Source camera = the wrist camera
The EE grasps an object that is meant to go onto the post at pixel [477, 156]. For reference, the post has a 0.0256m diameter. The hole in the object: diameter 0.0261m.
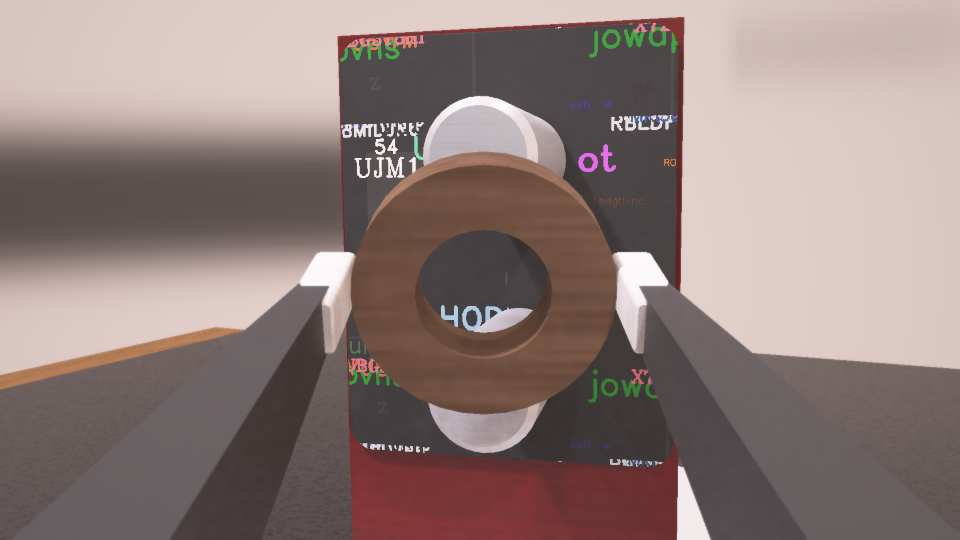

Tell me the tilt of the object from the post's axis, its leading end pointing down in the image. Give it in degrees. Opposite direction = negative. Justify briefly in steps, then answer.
Leading end at (483, 273)
10 mm back along its center line: (483, 290)
If it were straight, that would be at (472, 279)
The difference has a component of 11.4 px down in the image
At about 5.14 px/mm, that's 11.4 / 5.14 = 2.2 mm
Its tail end leans asin(2.2 / 10) = 13° that way, so its leading end points up in the image
=> -13
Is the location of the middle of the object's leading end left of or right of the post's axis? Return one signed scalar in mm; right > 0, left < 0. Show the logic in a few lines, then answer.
Leading end at (483, 273), post at (477, 156)
Gap along the axis ≈ 9.9 mm
Pushed straight on, it lands at (493, 268)
Its miss has a component of 16.1 px right
Scale that way ≈ 4.54 px/mm
Offset = 16.1 / 4.54 = 3.5 mm
=> +3.5
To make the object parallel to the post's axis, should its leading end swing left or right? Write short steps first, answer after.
Leading end at (483, 273)
10 mm back along its center line: (483, 290)
If it were straight, that would be at (472, 279)
The difference has a component of 11.0 px right
At about 5.05 px/mm, that's 11.0 / 5.05 = 2.2 mm
Its tail end leans asin(2.2 / 10) = 13° that way, so its leading end points left
=> Right
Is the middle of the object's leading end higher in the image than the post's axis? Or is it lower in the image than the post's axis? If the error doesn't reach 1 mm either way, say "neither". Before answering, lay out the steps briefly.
Leading end at (483, 273), post at (477, 156)
Gap along the axis ≈ 9.9 mm
Pushed straight on, it lands at (493, 268)
Its miss has a component of 112.5 px down in the image
Scale that way ≈ 4.66 px/mm
Offset = 112.5 / 4.66 = 24.1 mm
=> Lower
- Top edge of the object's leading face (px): (483, 151)
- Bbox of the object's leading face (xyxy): [360, 152, 606, 383]
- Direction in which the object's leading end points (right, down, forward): [0.00, -0.33, 0.95]
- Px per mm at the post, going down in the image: 4.7
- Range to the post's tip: 17.8 cm
